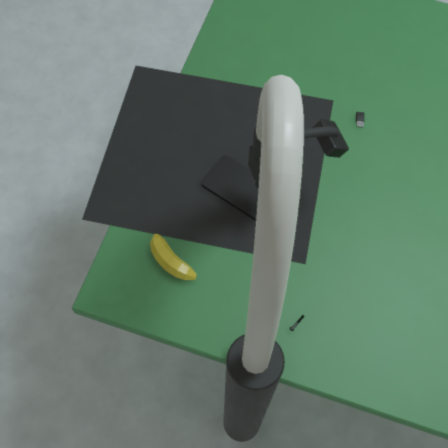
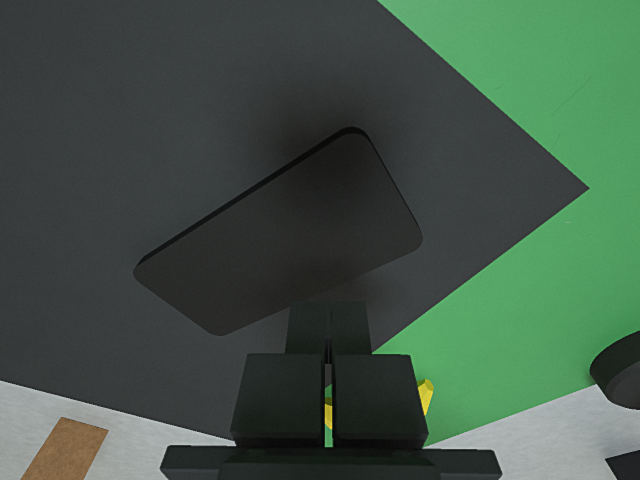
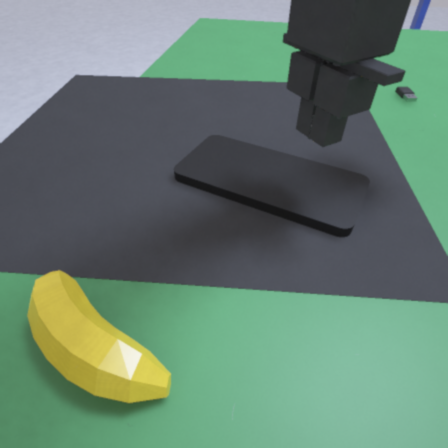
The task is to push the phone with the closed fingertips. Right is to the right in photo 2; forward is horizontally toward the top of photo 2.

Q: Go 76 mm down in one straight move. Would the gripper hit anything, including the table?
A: Yes.
